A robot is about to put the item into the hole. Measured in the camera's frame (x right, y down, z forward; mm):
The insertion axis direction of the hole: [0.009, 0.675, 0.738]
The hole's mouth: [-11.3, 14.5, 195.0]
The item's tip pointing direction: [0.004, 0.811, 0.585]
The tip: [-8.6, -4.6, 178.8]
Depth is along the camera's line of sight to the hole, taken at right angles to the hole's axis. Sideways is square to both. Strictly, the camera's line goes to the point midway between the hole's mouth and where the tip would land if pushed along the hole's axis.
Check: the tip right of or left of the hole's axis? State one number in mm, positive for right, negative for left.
3.2
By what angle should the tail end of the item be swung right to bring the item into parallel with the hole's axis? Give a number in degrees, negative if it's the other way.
-1
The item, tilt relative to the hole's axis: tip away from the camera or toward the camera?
toward
